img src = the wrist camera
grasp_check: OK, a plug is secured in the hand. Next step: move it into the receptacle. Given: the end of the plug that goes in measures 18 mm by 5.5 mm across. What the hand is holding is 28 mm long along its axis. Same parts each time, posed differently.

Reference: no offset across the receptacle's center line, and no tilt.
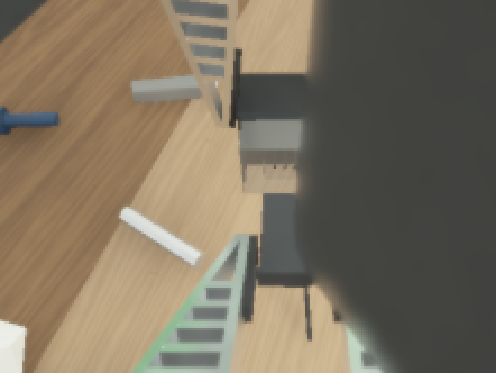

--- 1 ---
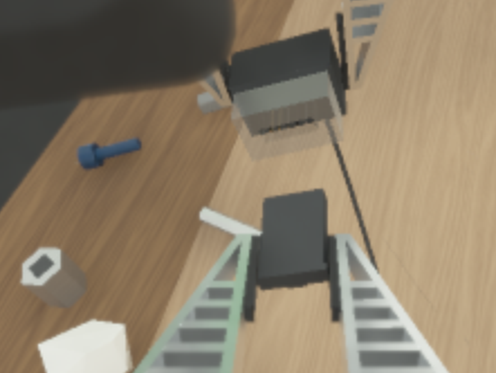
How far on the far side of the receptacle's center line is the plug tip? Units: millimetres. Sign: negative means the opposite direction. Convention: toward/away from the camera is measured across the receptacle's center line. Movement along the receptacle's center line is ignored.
-1.4

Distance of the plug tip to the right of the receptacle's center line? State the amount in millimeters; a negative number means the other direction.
2.4

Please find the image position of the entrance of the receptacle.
(288, 130)

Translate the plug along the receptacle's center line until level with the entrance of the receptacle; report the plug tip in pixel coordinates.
(295, 127)

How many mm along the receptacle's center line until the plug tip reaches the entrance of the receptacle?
30.4 mm

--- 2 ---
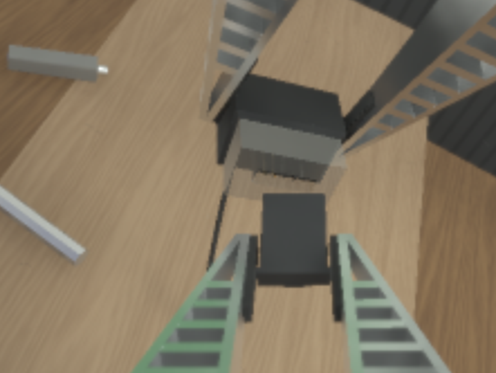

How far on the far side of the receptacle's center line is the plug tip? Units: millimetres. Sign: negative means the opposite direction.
1.9

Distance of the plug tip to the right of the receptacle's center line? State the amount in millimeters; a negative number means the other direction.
2.1

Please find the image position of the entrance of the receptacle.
(284, 181)

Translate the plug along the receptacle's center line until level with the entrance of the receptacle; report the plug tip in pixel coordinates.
(292, 185)

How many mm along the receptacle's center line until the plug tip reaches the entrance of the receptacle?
5.6 mm
